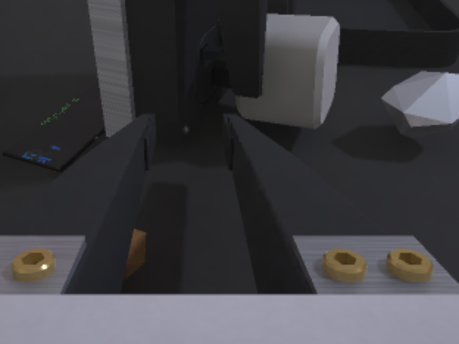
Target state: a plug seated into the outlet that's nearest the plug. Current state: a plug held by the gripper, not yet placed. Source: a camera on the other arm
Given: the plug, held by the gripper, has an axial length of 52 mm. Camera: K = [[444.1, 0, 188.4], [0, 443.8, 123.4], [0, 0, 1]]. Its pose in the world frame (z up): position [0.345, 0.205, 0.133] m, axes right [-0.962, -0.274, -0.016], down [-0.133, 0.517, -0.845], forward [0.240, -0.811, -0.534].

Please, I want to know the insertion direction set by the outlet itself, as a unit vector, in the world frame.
[0.98, -0.17, 0.00]
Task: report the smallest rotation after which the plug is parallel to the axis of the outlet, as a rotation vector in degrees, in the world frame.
[-1, -5, 0]
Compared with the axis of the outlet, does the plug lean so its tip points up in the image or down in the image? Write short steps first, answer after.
Tip at x=215, y=62
50 mm back along its center line: x=325, y=73
If it were straight, that would be at x=324, y=82
The difference has a component of 9.2 px up in the image
At about 2.41 px/mm, that's 9.2 / 2.41 = 3.8 mm
Its back end leans asin(3.8 / 50) = 4° that way, so its tip points down in the image
Final answer: down
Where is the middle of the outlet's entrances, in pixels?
x=213, y=62
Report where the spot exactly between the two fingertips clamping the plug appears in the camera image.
x=263, y=75
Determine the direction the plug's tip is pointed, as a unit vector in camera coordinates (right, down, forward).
[-0.89, -0.15, 0.42]
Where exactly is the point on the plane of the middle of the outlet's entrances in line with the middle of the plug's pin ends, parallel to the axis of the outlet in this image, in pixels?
x=213, y=62
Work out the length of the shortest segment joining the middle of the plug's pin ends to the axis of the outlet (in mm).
0.2 mm
